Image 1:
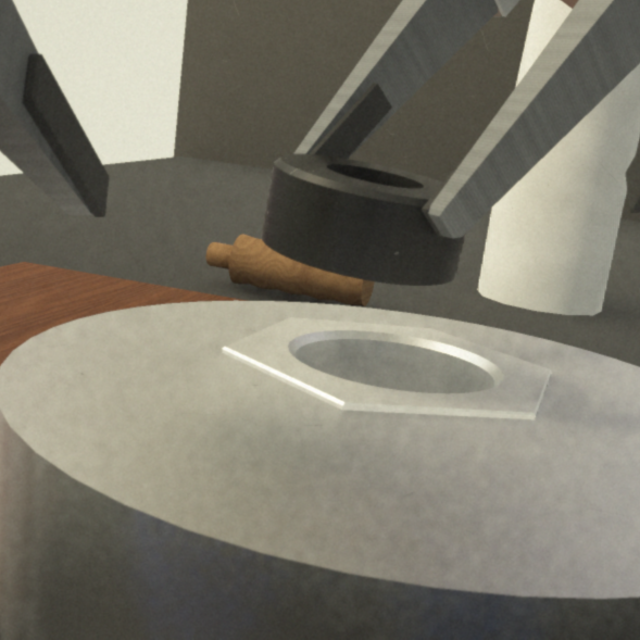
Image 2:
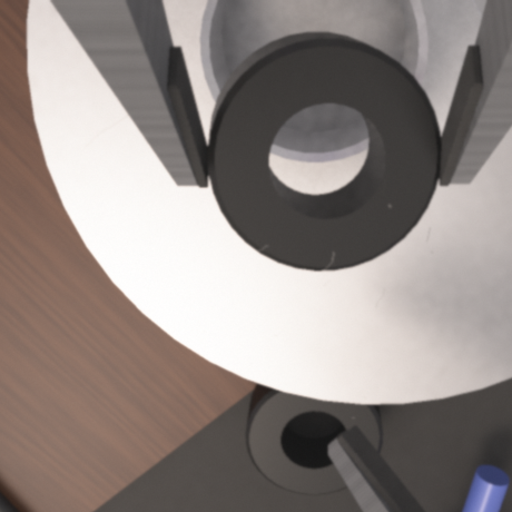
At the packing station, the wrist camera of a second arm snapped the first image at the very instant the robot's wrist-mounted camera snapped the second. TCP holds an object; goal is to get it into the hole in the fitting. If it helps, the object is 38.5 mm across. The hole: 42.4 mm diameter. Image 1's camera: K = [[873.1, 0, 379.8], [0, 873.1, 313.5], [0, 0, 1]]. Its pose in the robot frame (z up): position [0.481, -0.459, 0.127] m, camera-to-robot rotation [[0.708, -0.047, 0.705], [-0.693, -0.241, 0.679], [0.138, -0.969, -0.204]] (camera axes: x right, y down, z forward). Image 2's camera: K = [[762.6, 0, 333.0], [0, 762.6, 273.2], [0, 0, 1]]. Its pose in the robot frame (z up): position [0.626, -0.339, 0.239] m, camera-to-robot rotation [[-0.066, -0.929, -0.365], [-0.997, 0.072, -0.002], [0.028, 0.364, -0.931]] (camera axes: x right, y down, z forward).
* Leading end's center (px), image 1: [359, 253]
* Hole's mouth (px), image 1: [396, 358]
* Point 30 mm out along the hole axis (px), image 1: [416, 217]
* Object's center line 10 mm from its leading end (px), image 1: [369, 203]
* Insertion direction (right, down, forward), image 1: [-0.14, 0.97, 0.20]
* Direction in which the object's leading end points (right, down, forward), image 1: [-0.20, 0.94, 0.28]
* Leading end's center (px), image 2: [317, 143]
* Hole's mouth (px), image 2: [314, 50]
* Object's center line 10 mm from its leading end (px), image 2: [323, 155]
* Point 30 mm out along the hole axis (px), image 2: [315, 67]
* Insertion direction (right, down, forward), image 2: [-0.03, -0.36, 0.93]
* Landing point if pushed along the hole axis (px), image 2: [316, 121]
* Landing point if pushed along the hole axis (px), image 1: [344, 363]
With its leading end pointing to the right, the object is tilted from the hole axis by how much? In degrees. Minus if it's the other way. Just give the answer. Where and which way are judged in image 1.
-4
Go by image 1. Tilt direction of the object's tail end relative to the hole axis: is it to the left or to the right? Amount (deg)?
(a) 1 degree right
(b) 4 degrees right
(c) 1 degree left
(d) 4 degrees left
b
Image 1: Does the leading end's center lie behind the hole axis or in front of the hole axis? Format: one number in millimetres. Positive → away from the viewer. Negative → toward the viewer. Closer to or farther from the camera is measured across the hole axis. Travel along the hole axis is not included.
-9.6
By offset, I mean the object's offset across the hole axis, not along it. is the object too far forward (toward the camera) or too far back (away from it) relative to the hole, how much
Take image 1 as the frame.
too far forward, 9.6 mm
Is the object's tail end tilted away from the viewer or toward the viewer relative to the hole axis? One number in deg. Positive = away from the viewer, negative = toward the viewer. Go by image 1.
-5
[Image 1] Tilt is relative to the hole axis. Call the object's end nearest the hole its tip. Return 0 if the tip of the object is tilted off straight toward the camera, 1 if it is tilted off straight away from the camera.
1
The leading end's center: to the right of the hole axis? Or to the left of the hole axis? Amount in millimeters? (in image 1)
Left, 10.3 mm
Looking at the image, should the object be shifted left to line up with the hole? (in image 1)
No
